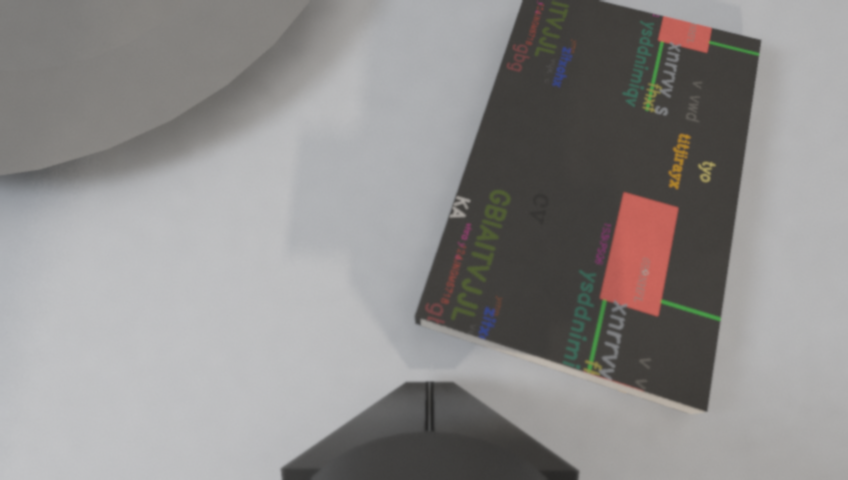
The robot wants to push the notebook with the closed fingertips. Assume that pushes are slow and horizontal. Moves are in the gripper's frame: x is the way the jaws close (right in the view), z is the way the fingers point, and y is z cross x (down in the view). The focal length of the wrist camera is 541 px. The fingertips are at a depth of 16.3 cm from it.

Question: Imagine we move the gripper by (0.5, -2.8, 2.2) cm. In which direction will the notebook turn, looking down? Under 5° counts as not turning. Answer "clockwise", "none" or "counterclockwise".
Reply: clockwise
